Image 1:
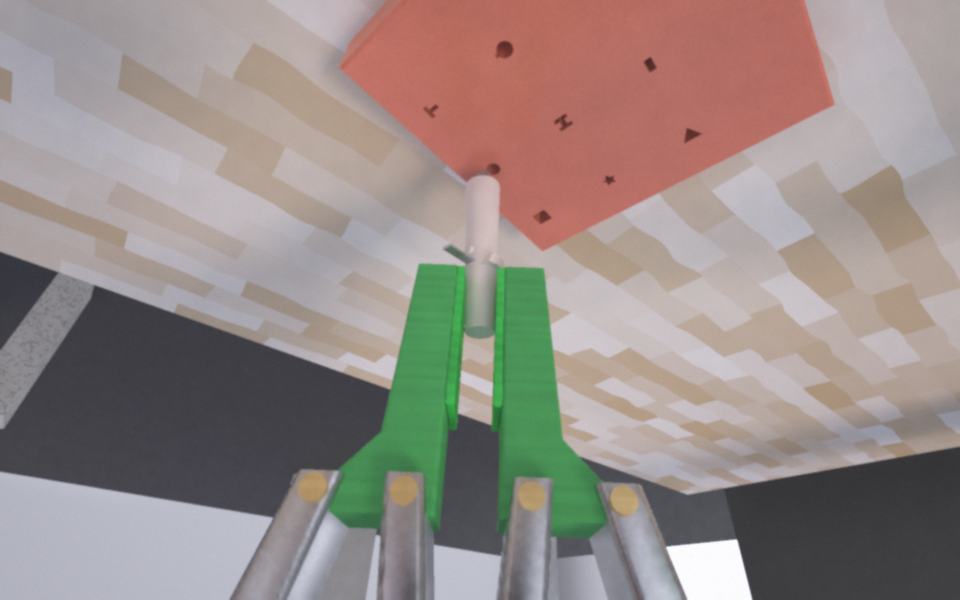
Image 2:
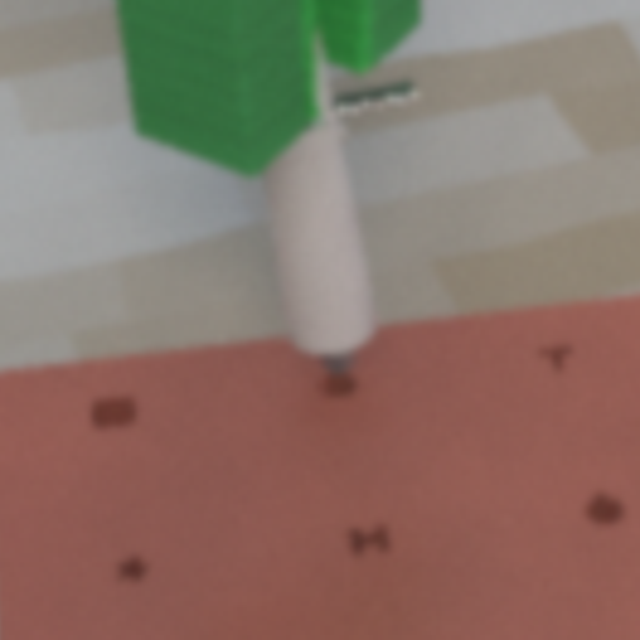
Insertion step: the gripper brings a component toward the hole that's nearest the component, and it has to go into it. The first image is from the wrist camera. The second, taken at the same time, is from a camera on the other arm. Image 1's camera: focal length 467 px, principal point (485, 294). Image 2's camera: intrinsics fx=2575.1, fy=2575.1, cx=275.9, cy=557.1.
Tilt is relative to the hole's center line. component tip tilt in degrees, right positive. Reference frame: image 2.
6.4
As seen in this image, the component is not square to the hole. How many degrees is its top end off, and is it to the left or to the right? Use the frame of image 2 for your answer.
6.4 degrees, to the left
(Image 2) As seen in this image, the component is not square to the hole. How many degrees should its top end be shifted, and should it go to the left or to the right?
6.4 degrees, to the right
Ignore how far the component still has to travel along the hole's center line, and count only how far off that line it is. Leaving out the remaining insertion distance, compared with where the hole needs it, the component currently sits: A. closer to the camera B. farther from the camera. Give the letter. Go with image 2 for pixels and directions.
B
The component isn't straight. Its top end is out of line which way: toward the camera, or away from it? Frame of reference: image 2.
away
